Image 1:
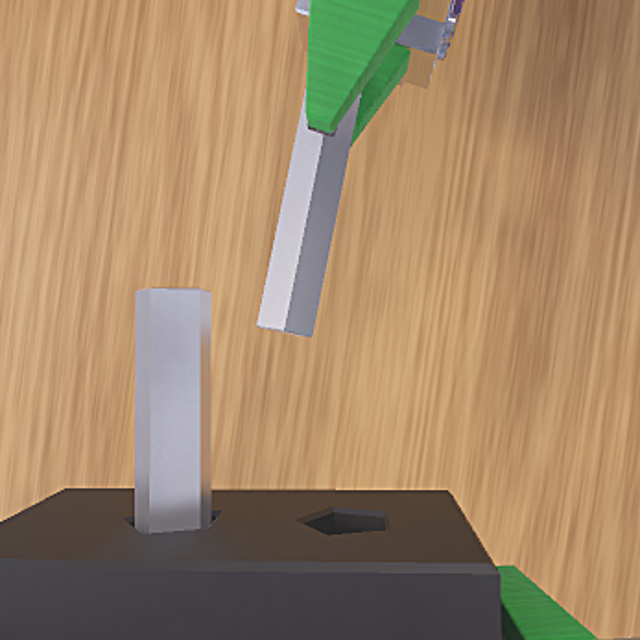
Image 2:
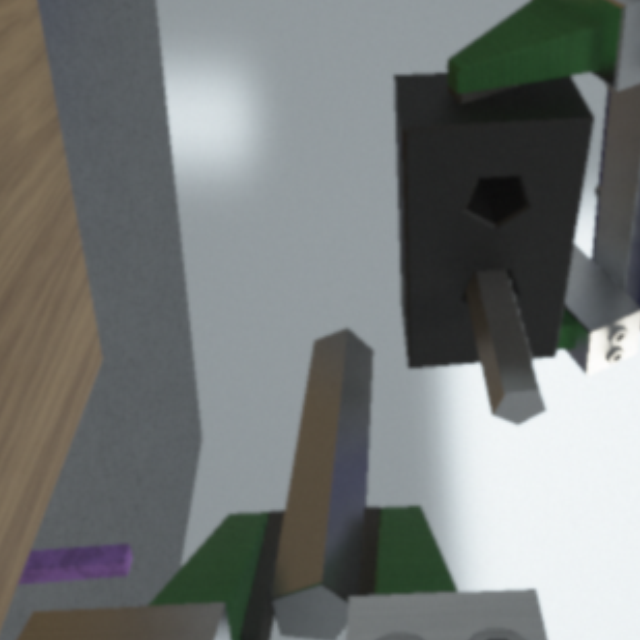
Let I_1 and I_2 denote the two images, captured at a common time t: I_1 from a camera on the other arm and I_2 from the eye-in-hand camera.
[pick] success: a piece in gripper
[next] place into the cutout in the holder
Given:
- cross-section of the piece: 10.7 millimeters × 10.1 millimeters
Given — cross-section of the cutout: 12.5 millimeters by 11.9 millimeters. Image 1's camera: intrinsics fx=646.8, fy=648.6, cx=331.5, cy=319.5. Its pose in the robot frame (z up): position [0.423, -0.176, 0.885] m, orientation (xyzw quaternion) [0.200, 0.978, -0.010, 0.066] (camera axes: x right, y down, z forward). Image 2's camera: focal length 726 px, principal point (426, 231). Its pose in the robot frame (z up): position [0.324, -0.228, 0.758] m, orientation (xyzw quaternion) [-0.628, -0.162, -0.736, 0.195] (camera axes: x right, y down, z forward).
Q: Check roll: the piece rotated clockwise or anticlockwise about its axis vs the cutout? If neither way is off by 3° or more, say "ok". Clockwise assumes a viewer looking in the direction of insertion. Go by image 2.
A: Anticlockwise
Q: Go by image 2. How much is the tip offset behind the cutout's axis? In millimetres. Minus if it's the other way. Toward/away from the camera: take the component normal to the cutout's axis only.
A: 9
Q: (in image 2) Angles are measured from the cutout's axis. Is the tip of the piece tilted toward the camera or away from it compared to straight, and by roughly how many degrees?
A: Away from the camera, 12°
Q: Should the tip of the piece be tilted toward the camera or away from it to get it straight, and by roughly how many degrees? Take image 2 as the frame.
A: Toward the camera, 12°
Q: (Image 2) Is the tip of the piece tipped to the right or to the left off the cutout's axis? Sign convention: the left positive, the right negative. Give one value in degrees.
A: -2
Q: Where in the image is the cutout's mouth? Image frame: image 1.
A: (346, 520)
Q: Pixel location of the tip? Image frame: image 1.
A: (284, 332)
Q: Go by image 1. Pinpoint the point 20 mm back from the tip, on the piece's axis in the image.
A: (305, 230)
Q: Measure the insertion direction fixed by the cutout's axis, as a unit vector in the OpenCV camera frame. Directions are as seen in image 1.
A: [0.00, 1.00, -0.03]
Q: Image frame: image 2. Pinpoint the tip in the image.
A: (342, 352)
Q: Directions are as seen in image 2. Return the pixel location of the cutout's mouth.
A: (497, 200)
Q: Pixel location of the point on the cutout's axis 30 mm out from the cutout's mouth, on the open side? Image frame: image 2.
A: (528, 304)
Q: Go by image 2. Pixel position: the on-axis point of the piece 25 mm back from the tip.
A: (331, 453)
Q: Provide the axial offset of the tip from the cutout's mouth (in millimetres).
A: 26 mm
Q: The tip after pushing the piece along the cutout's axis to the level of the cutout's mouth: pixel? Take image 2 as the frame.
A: (341, 257)
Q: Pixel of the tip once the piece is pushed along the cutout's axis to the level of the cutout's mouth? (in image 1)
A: (285, 471)
